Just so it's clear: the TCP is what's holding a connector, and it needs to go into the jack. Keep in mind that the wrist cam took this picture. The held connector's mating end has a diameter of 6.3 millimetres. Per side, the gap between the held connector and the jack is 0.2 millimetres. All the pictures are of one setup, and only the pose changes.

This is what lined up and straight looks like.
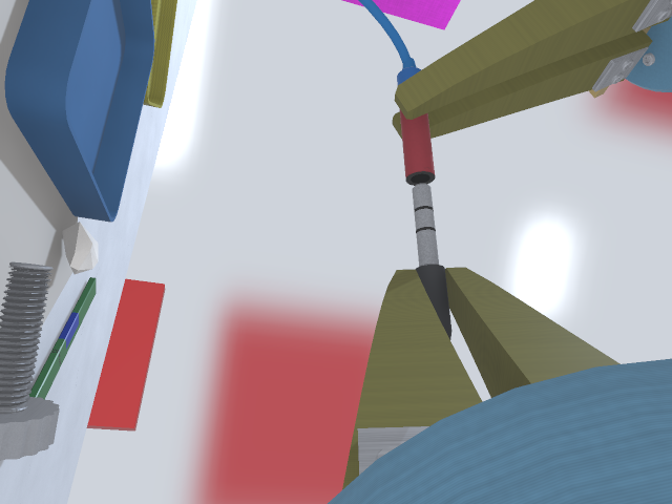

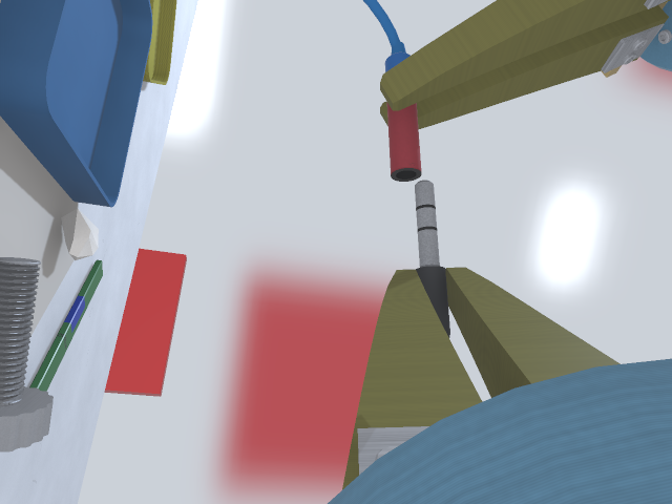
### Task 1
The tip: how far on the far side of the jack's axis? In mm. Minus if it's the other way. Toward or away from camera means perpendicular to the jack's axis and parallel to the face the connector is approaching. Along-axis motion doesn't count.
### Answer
+7

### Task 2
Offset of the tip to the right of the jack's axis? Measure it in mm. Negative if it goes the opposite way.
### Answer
+6

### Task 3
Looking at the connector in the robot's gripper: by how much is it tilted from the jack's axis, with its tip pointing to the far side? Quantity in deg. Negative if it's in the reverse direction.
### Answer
-1
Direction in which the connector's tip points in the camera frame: [-0.02, -0.96, 0.27]

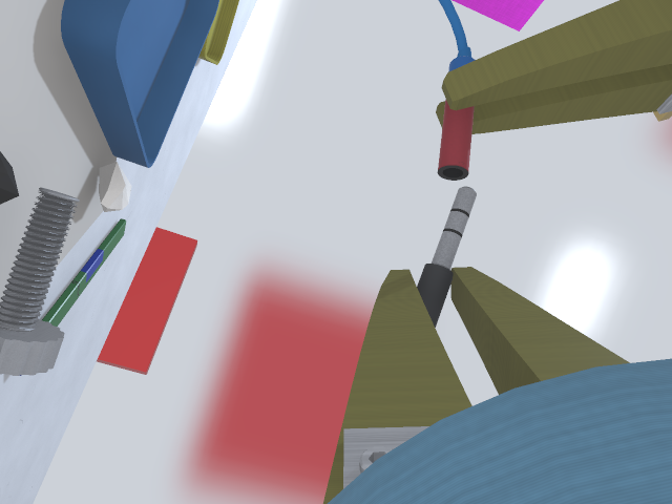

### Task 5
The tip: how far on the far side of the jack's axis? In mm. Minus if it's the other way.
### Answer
+5

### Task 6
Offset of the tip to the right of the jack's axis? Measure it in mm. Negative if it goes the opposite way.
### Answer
+5
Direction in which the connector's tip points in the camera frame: [0.38, -0.89, 0.26]

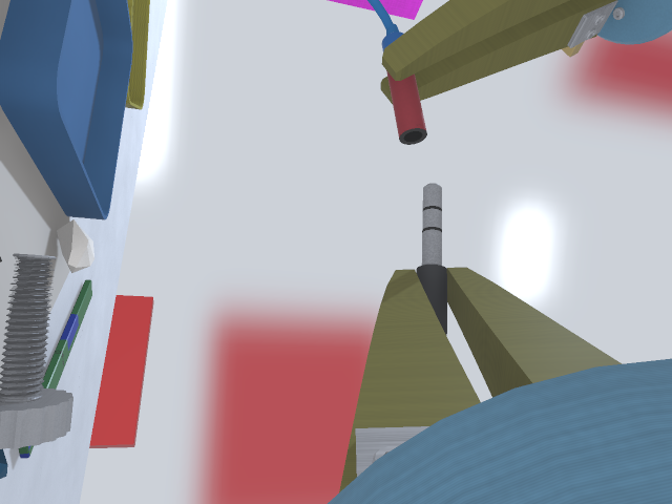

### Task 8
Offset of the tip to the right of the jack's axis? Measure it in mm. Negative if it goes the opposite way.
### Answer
+3
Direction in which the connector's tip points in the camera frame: [0.08, -0.93, 0.35]

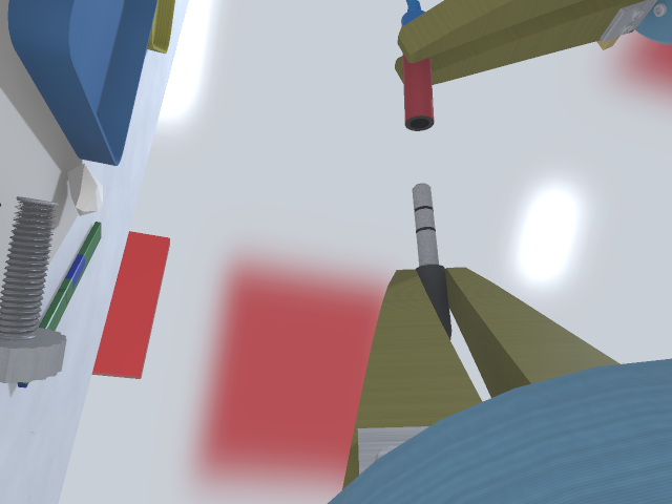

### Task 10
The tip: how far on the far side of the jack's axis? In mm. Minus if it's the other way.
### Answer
+4

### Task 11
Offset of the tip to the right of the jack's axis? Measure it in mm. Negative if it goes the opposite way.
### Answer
0

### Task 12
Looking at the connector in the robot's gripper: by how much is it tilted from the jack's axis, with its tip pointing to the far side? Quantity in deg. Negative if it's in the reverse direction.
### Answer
+4
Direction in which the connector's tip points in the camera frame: [-0.03, -0.94, 0.35]

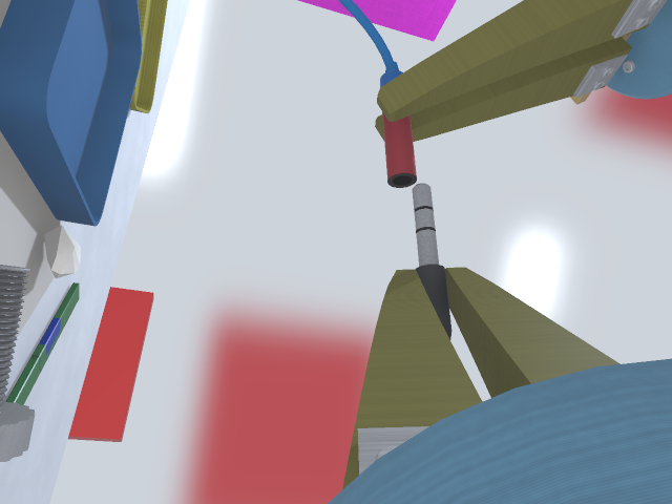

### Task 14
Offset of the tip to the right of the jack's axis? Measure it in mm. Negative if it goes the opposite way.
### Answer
+6

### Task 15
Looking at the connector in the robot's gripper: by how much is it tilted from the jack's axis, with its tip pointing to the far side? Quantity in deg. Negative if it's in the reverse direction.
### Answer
-1
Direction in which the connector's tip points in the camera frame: [-0.03, -0.94, 0.35]

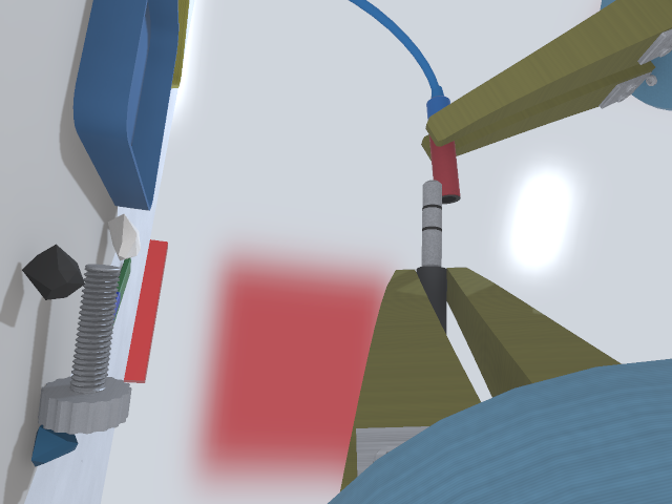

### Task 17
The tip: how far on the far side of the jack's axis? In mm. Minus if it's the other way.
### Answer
-32

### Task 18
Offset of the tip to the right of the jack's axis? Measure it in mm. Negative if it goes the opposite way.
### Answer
-5

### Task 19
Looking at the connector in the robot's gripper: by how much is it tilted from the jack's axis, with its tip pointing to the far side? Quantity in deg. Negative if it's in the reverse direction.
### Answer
+1
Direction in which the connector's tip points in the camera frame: [0.06, -0.96, 0.26]

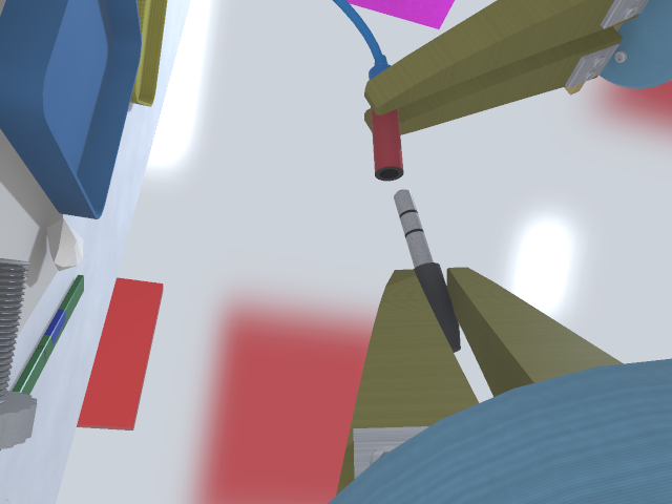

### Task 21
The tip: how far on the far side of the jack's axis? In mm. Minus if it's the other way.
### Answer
+3

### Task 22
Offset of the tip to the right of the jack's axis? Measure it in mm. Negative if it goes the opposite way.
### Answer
+4

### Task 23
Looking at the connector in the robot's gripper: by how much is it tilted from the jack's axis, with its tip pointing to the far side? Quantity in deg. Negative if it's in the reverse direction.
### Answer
+5
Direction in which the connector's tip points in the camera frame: [-0.19, -0.87, 0.45]
